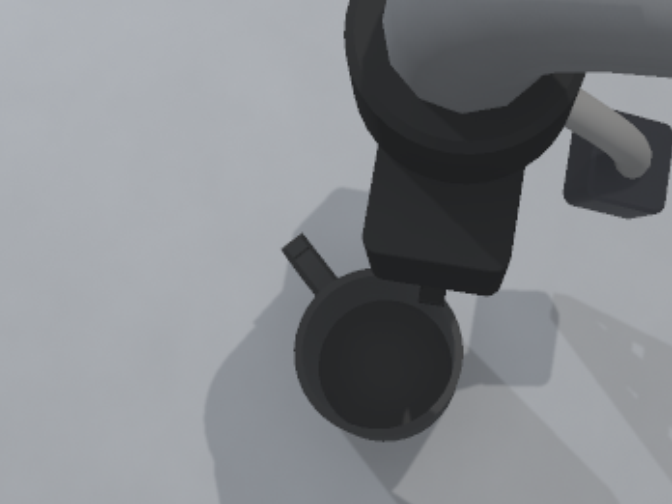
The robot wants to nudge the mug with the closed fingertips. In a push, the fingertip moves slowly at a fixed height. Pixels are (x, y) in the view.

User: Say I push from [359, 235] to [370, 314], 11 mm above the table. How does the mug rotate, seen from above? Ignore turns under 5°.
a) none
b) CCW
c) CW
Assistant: a
